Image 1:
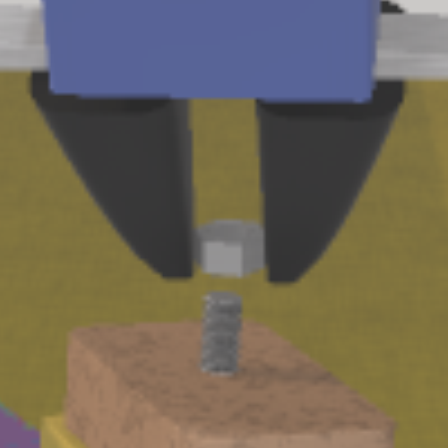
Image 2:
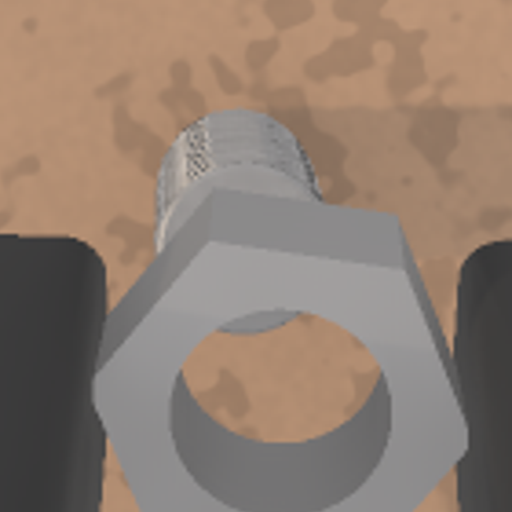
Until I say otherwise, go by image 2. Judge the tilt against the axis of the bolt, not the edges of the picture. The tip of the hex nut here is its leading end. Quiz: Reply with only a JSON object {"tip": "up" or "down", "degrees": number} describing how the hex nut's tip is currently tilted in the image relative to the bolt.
{"tip": "up", "degrees": 6}

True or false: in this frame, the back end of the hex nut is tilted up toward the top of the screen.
False

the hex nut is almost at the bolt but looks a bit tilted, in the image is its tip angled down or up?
its tip is angled up.

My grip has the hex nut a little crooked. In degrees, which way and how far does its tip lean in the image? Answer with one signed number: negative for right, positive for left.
-3°

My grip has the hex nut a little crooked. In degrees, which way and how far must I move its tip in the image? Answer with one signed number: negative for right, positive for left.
3°

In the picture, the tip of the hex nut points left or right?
right

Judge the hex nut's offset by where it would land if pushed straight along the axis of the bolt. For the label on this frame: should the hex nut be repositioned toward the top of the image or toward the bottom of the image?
Top

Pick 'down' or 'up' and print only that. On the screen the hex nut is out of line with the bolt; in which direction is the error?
down

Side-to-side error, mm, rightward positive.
1 mm

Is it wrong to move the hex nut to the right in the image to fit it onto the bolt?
Yes

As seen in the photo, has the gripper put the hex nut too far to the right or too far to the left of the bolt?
It has put it too far to the right.
